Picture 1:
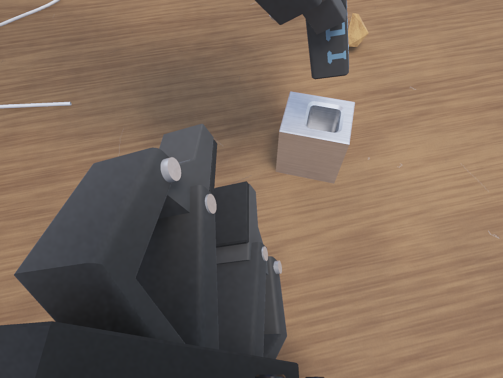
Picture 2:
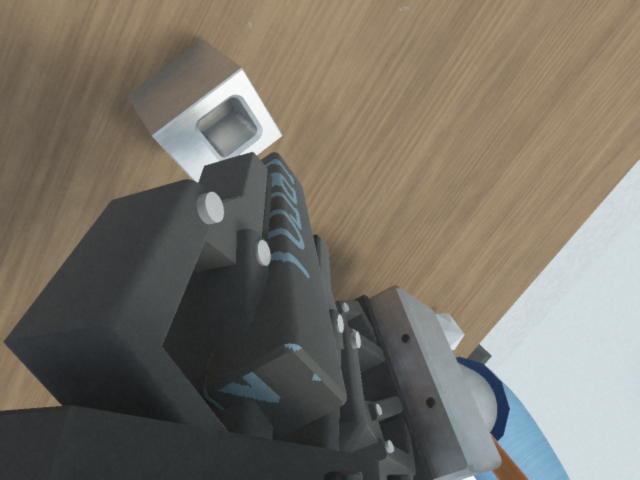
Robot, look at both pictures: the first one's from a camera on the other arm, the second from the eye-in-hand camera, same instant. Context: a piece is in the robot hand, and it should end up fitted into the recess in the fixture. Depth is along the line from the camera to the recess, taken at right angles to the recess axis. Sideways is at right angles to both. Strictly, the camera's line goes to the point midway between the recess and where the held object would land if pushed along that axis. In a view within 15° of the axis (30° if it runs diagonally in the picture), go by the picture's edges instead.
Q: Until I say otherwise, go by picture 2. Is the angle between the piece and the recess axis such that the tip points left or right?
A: right
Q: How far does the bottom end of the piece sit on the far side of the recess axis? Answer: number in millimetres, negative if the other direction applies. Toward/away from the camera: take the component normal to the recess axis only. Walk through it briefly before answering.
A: Picture 2: tip at (269, 183), recess at (230, 130)
Picture 1: tip at (330, 71), recess at (324, 116)
Let g be the gap along the axis, d the offset away from picture 2's camera, and s the offset to the right in picture 2
s ≈ -2.8 mm
In picture 2 it looks 20.0 mm out along the axis: 0.5 g + 0.86 d + 0.02 s = 20.0
In picture 1 it looks 20.7 mm out along the axis: 0.69 g - 0.71 d + 0.12 s = 20.7
Solving: g = 34.1 mm, d = 3.5 mm
So: 3.5
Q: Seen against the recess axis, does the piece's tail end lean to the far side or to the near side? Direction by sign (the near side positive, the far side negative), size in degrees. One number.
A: 21
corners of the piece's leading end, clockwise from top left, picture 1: (316, 68), (347, 64), (347, 75), (313, 79)
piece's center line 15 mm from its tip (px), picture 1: (328, 38)
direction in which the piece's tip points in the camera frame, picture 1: [0.21, 0.78, 0.58]
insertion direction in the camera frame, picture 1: [0.02, 0.50, 0.86]
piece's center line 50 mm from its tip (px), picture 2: (273, 273)
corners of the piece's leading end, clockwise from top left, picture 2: (236, 177), (275, 152), (301, 189), (264, 212)
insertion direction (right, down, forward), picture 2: [-0.51, -0.56, 0.65]
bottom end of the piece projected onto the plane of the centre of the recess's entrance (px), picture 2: (230, 141)
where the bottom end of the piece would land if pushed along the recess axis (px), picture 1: (319, 120)
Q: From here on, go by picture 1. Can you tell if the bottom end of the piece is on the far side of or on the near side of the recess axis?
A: near side
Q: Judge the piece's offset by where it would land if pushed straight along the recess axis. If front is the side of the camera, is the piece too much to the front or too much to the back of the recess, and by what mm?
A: Too much to the front, 3.7 mm.
